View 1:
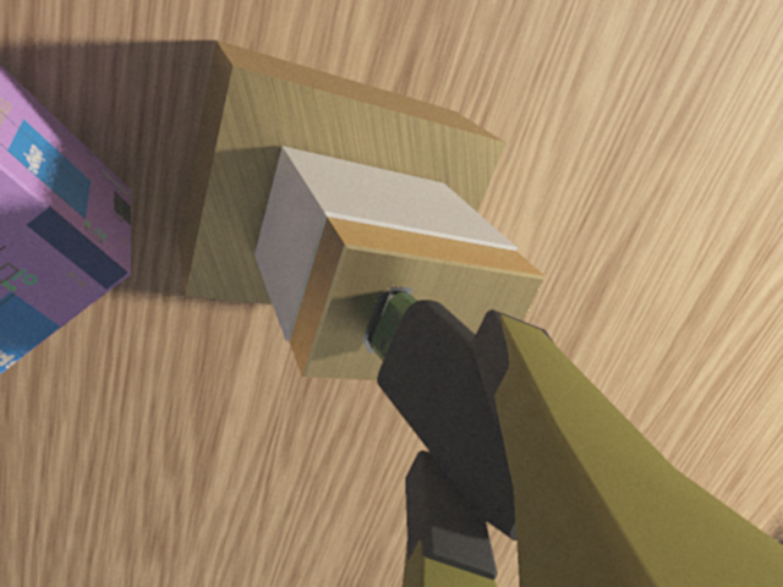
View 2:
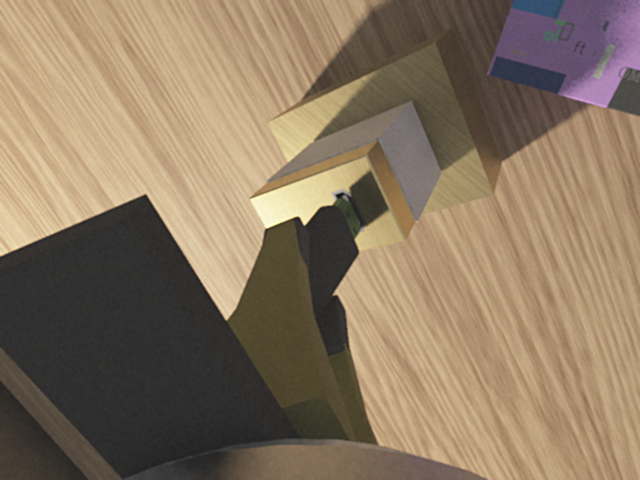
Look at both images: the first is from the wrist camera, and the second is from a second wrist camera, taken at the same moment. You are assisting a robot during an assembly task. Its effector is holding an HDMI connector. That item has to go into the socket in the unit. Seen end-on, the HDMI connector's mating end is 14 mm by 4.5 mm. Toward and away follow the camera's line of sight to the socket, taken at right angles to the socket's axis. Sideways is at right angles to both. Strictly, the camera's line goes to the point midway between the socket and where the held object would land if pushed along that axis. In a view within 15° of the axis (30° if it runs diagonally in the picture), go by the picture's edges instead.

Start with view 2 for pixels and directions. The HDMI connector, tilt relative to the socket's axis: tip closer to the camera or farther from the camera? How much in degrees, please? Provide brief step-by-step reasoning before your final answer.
If it were straight, the HDMI connector would be seen about 34° from end-on
It's seen about 42° from end-on
Its tail end leans 42 - 34 = 8° farther from the camera, so its tip points closer to the camera
So: Closer, 8 degrees

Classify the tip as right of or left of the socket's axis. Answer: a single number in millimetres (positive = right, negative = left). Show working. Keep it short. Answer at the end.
Tip at (350, 216), socket at (350, 211)
Gap along the axis ≈ 2.0 mm
Pushed straight in, it lands at (352, 213)
Its miss has a component of 2.8 px right
Scale that way ≈ 3.04 px/mm
Offset = 2.8 / 3.04 = 0.9 mm
So: +0.9

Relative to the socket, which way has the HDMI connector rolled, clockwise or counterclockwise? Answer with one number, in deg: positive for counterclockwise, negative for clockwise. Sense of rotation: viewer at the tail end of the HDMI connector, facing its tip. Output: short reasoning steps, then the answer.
Across its tip, its midline runs from (342, 197) to (358, 233)
Matched to the socket, that would run from (340, 198) to (360, 233)
So it's rolled about 6° clockwise
So: -6

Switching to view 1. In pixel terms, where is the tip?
(388, 321)

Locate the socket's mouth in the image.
(385, 320)

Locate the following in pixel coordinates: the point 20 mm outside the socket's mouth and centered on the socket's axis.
(422, 380)

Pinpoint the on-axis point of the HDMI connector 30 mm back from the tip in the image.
(469, 410)

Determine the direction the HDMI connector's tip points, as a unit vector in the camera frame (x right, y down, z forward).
[-0.45, -0.46, 0.77]

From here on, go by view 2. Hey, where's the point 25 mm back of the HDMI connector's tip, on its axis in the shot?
(316, 262)

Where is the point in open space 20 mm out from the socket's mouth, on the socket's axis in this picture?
(327, 241)

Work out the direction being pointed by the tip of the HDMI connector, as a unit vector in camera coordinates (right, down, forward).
[0.44, -0.57, 0.69]

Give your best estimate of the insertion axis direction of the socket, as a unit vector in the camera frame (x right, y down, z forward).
[0.38, -0.50, 0.78]

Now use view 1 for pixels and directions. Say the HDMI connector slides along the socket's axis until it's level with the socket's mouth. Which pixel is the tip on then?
(384, 316)

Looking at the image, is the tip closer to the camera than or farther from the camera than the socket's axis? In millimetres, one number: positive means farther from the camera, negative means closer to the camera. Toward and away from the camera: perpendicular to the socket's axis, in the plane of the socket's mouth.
-0.9

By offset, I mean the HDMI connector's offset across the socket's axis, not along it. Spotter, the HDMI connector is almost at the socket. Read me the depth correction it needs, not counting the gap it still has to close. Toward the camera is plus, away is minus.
-0.9 mm

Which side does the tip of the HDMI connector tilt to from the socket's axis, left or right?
Left

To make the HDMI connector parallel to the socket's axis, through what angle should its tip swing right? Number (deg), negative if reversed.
+7
